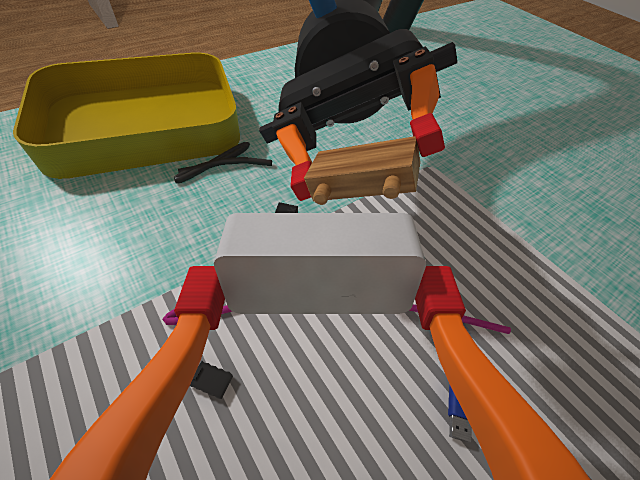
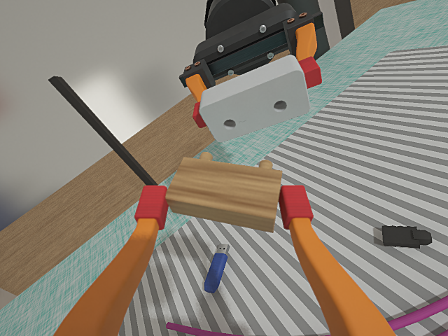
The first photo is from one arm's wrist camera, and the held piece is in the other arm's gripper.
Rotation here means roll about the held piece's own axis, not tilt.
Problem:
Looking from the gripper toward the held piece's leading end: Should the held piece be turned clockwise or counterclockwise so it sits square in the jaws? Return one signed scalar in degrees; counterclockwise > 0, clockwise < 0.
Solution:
-6

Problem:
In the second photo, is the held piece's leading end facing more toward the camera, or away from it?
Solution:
Away

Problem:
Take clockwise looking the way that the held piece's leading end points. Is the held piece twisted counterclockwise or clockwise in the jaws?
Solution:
Counterclockwise

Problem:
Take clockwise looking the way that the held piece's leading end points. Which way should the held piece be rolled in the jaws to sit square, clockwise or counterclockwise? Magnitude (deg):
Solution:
6 degrees clockwise
